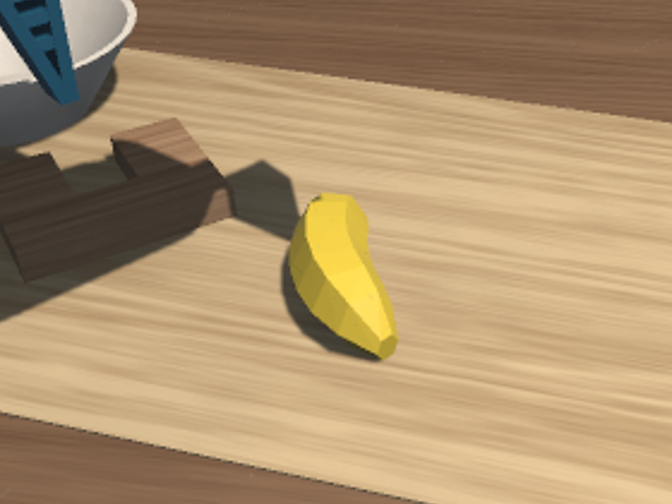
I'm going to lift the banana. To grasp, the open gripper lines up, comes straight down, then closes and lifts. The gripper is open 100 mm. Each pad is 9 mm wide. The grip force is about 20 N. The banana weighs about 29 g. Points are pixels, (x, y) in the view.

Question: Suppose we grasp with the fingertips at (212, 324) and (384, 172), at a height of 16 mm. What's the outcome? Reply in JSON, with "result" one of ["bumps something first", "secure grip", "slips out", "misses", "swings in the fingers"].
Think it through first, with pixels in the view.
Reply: Way in: clear.
The fingers overlap it by 8 mm from their tips.
They meet a corner or a slope.
That's too steep for friction to hold.
Answer: {"result": "slips out"}
